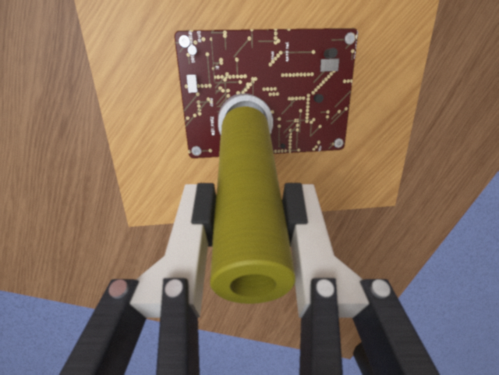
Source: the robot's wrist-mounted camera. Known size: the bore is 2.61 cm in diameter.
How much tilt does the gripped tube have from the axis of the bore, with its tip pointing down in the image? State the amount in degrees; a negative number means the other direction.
-19.5
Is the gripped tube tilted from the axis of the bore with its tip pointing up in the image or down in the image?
up
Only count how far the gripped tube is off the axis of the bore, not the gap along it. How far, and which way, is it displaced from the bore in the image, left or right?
2 mm left
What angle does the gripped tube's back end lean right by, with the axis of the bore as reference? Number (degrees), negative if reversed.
-3.8
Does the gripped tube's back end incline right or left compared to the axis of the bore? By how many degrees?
3.8° left
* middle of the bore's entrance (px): x=245, y=124
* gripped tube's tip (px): x=245, y=128
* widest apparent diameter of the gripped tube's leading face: 47 px
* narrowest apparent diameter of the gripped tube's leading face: 41 px
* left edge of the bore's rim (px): x=223, y=124
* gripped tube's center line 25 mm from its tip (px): x=246, y=155
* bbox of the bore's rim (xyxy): [223, 100, 267, 146]
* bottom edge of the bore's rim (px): x=246, y=146
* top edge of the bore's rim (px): x=245, y=100
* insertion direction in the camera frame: [-0.11, -0.39, 0.91]
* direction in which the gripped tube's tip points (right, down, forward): [-0.04, -0.68, 0.73]
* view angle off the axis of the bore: 11.5°
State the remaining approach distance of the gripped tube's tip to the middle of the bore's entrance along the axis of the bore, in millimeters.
Can't tell exactly when looking along the axis: roughly 5 to 22 mm. A look from the side would settle it.
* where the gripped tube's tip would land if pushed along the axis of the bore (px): x=243, y=124
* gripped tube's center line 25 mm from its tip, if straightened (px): x=250, y=138
